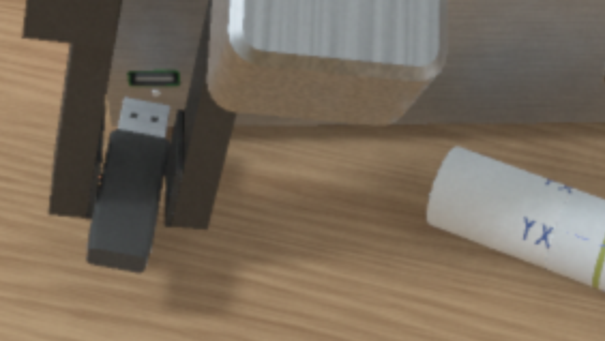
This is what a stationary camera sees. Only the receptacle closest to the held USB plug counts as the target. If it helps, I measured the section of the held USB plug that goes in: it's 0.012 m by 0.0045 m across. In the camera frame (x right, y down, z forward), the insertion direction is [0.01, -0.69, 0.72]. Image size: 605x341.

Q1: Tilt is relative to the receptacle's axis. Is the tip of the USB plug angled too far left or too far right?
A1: Too far right

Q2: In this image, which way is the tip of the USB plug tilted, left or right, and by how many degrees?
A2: Right, 4 degrees

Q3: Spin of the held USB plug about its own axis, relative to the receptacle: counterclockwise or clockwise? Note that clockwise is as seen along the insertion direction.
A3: Clockwise

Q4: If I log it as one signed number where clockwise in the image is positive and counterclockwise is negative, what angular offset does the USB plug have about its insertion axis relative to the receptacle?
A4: 12°

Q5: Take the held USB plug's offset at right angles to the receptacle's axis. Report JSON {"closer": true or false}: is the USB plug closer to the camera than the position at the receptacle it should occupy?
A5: {"closer": false}

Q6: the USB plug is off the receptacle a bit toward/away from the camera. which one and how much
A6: away, 3 mm
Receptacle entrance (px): [154, 78]
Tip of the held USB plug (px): [146, 106]
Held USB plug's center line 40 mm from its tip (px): [122, 229]
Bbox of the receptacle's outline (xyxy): [128, 71, 179, 85]
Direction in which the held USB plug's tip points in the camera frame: [0.08, -0.69, 0.72]
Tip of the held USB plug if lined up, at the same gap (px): [152, 98]
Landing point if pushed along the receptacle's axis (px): [148, 86]
